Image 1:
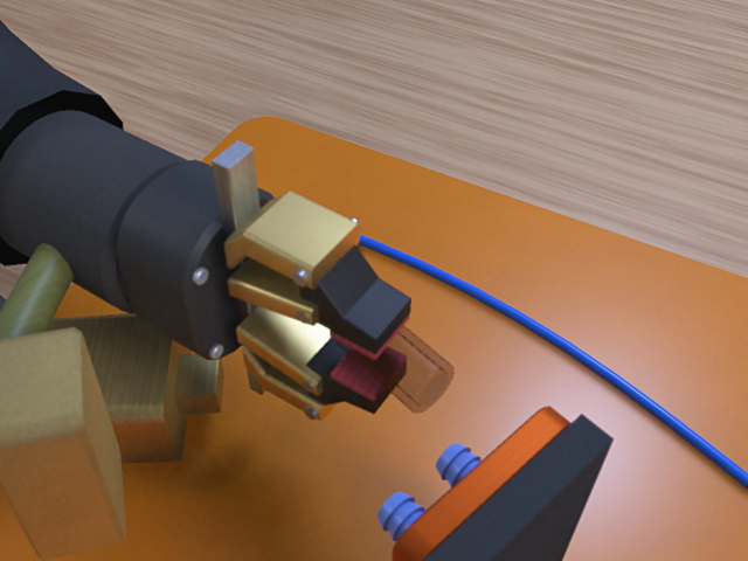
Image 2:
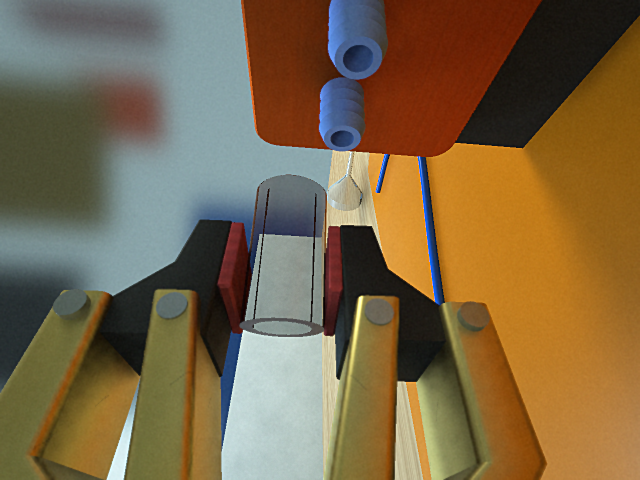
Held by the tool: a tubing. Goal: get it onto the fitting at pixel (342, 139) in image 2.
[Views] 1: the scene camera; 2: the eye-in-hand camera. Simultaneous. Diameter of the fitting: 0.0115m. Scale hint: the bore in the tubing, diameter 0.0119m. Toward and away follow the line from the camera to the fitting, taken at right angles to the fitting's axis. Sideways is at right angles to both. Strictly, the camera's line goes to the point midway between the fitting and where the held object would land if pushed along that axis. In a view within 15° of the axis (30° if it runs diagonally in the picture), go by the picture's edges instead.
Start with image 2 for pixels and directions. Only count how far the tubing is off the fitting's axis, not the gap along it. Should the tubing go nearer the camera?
Yes
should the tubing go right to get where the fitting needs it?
yes
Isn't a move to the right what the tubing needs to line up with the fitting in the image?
Yes
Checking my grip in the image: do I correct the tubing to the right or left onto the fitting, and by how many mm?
Right, 12 mm
